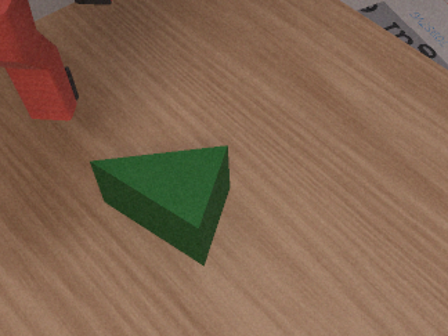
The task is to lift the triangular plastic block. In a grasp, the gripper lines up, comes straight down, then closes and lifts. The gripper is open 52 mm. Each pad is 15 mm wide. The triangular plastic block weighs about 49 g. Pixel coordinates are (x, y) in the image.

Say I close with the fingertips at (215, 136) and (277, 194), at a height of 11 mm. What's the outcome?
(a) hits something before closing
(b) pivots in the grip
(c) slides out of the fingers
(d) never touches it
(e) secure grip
d
